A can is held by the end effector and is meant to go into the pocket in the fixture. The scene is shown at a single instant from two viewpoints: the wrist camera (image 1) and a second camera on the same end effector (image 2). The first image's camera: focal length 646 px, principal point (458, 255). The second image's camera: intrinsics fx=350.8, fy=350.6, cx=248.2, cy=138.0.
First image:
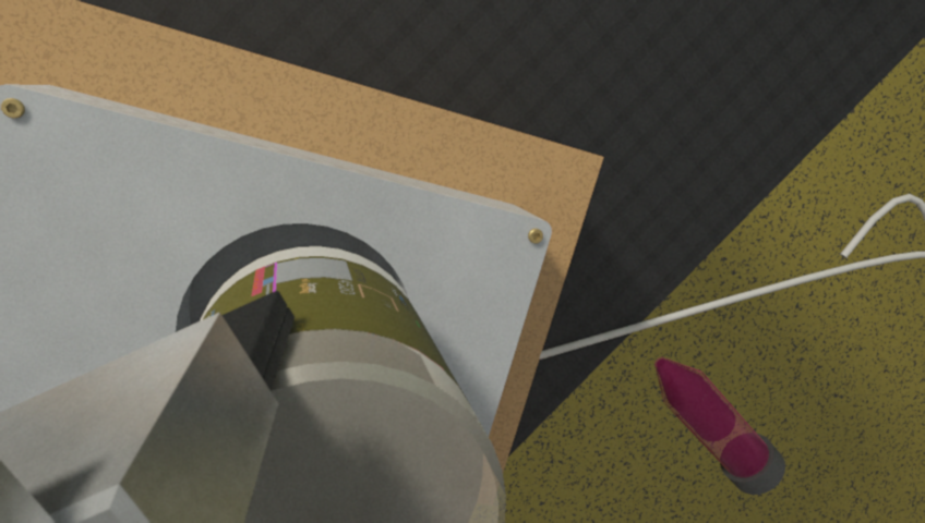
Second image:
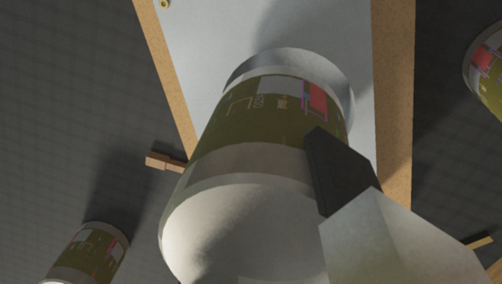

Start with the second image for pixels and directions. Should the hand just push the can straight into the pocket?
Yes. It's lined up and straight, so guide it straight in.
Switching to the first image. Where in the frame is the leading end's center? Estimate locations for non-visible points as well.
(312, 351)
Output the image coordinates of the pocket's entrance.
(299, 336)
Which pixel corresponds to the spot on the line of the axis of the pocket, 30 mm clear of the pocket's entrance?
(302, 377)
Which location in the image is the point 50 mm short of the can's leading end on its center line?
(320, 442)
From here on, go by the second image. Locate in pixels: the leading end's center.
(278, 124)
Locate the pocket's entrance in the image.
(286, 113)
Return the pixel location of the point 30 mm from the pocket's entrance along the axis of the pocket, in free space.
(282, 143)
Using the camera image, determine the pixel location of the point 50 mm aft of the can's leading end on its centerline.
(268, 190)
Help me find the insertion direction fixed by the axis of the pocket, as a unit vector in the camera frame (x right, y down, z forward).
[0.15, -0.52, 0.84]
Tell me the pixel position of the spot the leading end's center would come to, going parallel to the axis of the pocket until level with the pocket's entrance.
(280, 109)
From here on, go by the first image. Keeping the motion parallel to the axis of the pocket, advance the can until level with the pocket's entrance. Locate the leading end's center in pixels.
(310, 330)
